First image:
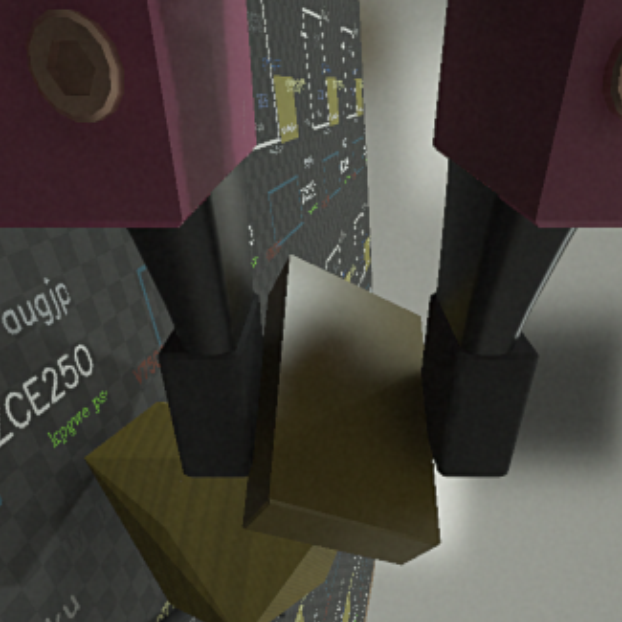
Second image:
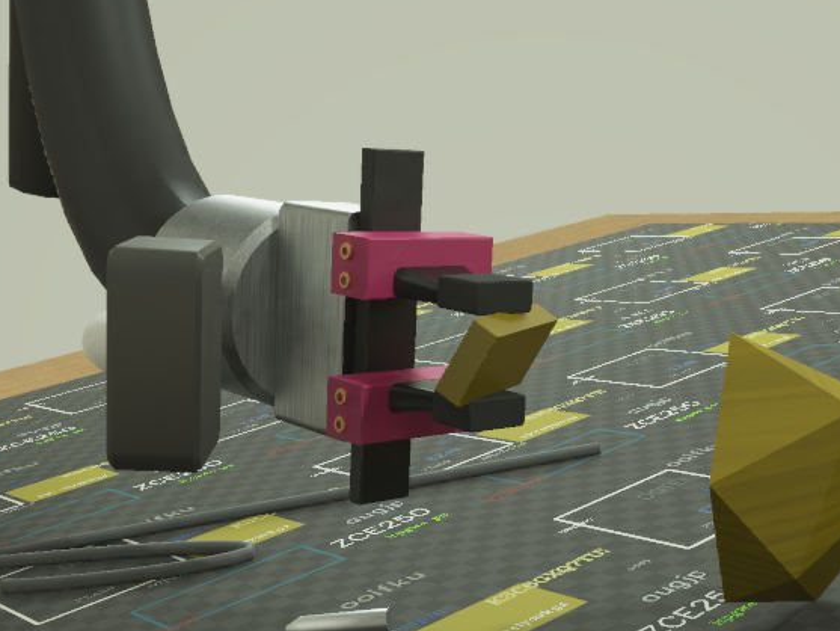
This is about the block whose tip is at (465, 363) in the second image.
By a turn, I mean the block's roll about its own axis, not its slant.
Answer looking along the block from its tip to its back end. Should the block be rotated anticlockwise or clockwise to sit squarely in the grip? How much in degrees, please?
Anticlockwise, 28°
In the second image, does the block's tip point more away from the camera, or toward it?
Toward
